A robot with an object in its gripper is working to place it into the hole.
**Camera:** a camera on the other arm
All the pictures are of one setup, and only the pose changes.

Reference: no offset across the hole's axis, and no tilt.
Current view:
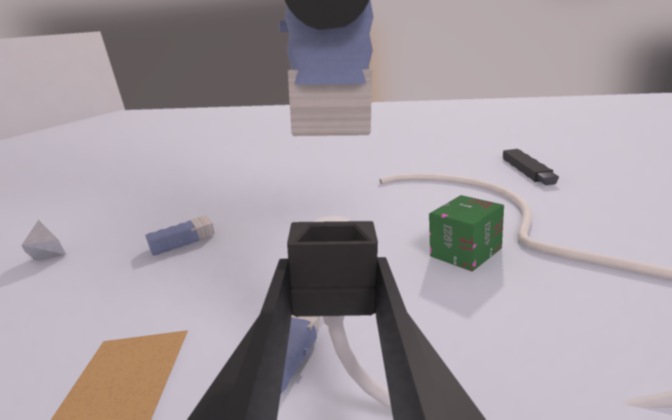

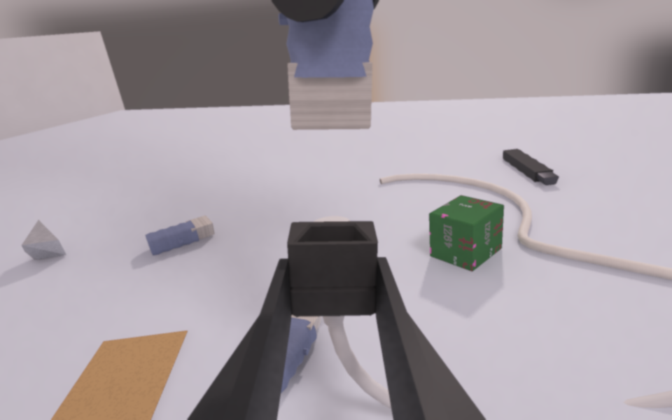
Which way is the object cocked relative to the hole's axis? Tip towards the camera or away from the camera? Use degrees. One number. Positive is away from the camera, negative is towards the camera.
-0.4
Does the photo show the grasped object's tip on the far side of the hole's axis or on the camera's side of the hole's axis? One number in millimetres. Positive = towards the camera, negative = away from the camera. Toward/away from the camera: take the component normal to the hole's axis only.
+0.1
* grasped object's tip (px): (330, 125)

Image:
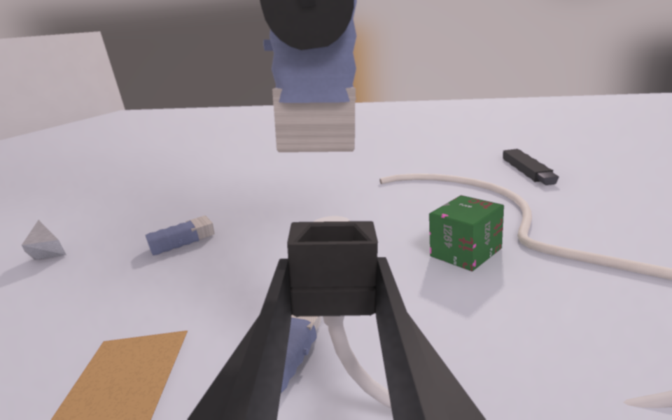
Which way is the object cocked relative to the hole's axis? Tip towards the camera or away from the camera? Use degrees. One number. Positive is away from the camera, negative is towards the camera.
+0.6
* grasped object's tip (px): (316, 147)

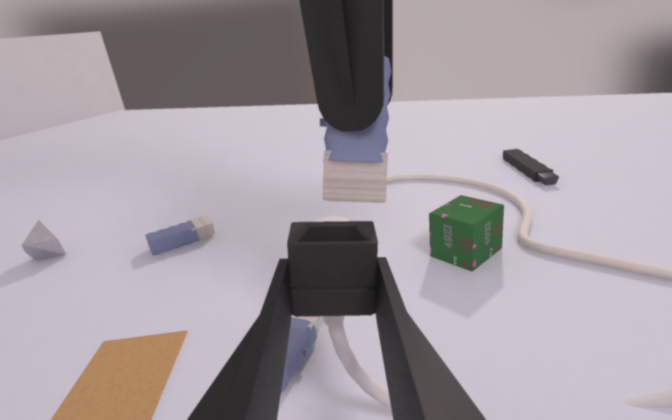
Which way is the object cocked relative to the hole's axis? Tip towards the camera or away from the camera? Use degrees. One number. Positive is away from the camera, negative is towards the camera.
-21.6
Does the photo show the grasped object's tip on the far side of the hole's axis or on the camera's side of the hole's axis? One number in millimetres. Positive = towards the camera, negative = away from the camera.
-16.4
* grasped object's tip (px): (353, 202)

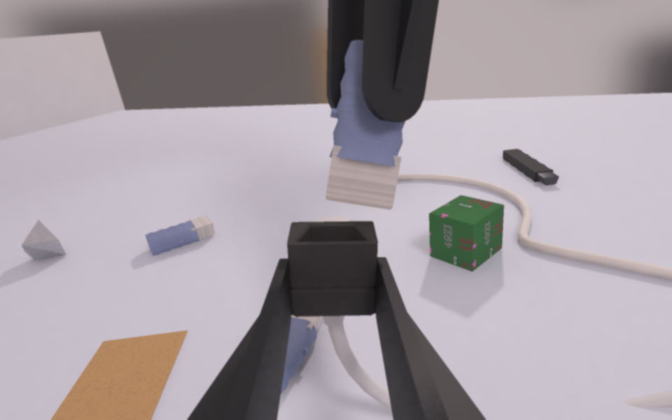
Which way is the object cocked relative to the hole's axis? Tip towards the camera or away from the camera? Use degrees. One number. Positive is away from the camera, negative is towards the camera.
-17.9
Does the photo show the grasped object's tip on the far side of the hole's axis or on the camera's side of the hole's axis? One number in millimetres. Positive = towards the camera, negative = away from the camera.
-7.8
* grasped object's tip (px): (356, 203)

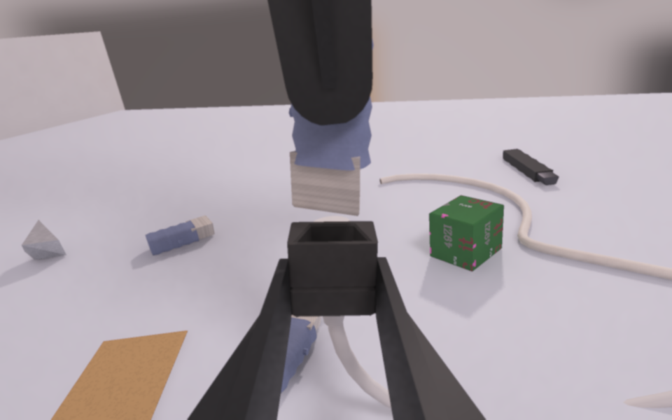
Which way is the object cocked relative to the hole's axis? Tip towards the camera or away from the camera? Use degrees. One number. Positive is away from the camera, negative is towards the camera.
-1.4
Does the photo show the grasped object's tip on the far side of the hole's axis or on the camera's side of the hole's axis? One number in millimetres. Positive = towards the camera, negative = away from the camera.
0.0
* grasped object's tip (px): (332, 205)

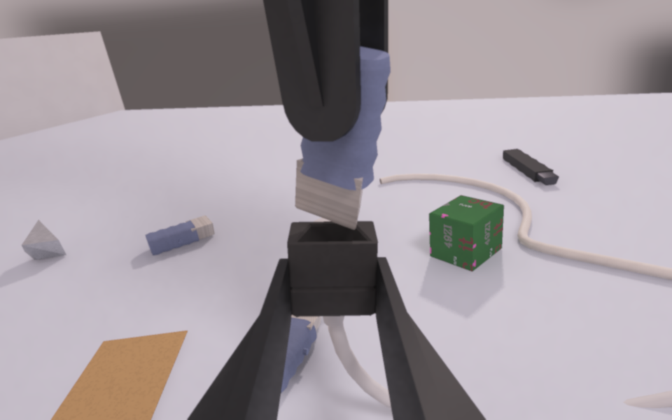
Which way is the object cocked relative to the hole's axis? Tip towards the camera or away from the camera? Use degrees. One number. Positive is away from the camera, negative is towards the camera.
+10.2
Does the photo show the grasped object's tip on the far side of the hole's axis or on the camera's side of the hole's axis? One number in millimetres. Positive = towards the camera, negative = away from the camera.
-4.7
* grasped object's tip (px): (333, 210)

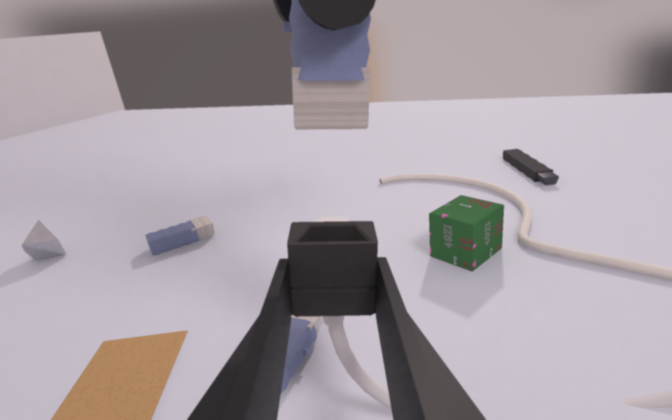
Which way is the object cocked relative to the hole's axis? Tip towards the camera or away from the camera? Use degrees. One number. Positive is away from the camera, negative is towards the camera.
-1.9
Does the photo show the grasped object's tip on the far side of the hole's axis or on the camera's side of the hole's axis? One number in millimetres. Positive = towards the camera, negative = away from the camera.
-7.3
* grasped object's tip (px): (330, 126)
